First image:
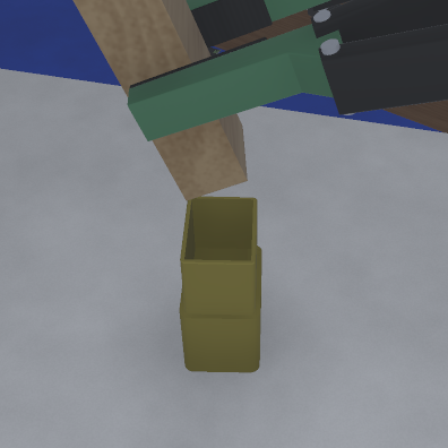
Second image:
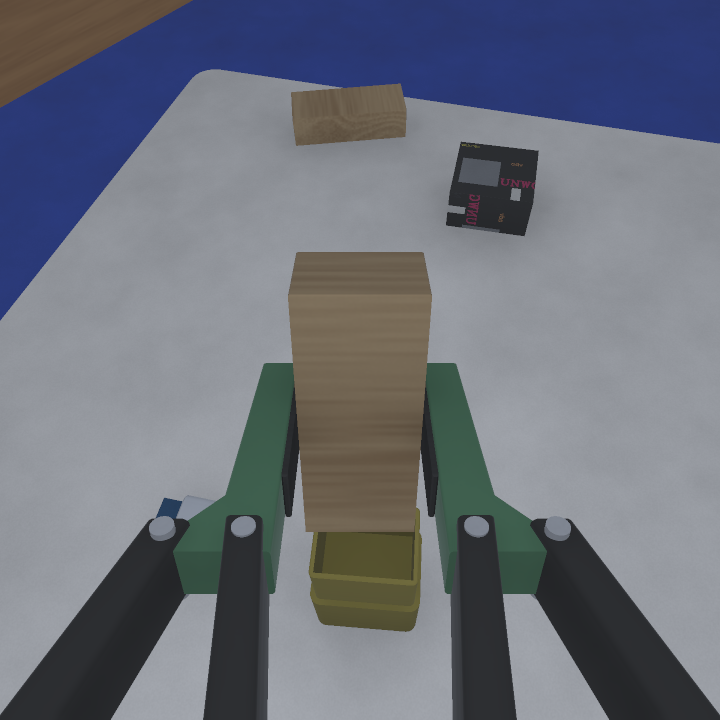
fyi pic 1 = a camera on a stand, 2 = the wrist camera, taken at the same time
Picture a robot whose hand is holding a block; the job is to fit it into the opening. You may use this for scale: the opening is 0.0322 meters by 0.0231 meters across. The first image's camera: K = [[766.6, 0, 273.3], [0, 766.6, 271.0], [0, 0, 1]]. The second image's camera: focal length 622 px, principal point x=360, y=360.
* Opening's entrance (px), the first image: x=220, y=228
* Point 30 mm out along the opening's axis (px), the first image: x=217, y=162
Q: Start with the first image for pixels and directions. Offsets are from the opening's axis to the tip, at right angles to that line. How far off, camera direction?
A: 1.1 mm too close to the camera.
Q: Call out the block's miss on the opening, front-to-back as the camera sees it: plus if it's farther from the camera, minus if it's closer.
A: -1.1 mm
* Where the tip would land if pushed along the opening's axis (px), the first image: x=218, y=230
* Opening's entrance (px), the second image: x=365, y=540
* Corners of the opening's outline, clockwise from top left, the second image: x=321, y=504, x=415, y=511, x=413, y=580, x=313, y=572
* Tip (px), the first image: x=215, y=162
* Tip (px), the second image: x=359, y=504
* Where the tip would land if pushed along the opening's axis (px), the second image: x=362, y=538
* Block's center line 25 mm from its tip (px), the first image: x=185, y=102
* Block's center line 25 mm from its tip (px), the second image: x=359, y=440
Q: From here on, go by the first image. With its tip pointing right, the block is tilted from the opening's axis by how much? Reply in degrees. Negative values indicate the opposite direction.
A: 20
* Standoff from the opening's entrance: 30.6 mm
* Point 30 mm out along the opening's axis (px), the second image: x=363, y=507
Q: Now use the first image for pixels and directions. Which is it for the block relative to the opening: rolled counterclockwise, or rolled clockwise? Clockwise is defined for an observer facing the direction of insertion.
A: Counterclockwise
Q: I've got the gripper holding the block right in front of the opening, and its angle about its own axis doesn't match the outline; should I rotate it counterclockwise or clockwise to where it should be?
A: Rotate it 5° clockwise.
